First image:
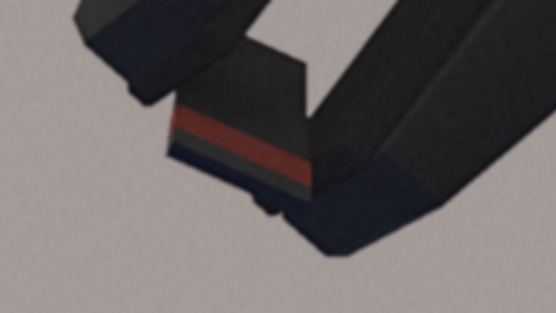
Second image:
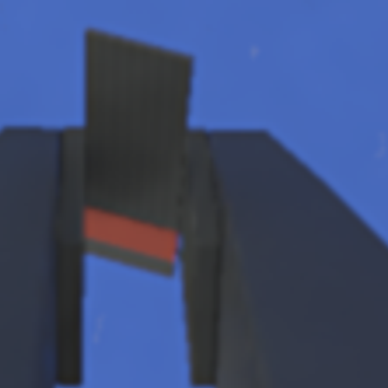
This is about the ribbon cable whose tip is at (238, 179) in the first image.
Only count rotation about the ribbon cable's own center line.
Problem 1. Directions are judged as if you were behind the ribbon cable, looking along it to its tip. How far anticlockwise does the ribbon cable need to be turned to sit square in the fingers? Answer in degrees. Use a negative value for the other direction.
+17
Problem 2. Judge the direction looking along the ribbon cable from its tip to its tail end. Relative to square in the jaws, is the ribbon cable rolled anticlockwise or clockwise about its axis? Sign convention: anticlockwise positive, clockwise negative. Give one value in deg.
+17
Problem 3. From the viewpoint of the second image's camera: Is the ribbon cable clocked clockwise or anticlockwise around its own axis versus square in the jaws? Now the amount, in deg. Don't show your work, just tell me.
Clockwise, 17°
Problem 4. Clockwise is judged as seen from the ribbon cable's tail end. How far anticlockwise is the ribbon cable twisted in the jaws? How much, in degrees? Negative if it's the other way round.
-17
